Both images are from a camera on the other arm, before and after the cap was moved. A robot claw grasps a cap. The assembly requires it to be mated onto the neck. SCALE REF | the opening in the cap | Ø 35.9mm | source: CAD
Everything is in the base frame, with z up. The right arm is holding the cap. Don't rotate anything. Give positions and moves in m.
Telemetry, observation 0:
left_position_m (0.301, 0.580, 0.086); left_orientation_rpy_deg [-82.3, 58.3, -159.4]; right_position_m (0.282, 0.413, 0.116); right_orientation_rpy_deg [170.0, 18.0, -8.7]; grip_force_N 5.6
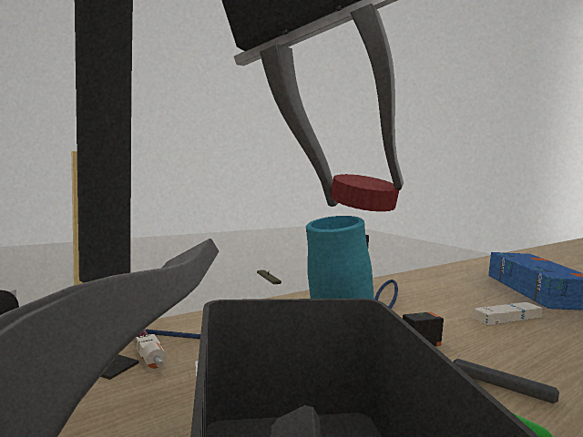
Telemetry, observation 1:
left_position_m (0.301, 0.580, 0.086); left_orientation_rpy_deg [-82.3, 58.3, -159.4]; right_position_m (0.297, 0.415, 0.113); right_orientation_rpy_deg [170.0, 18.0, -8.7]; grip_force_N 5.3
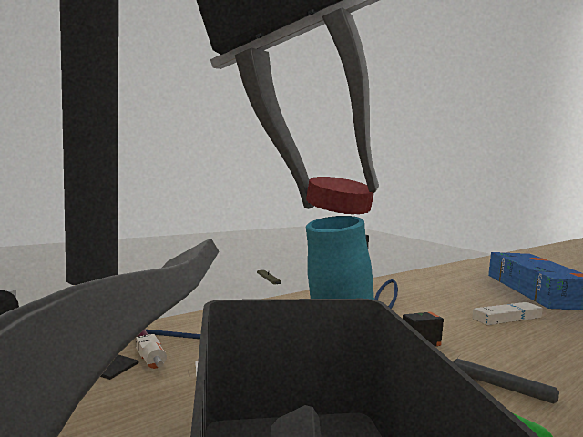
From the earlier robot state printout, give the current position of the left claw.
(0.301, 0.580, 0.086)

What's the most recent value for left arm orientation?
[-82.3, 58.3, -159.4]
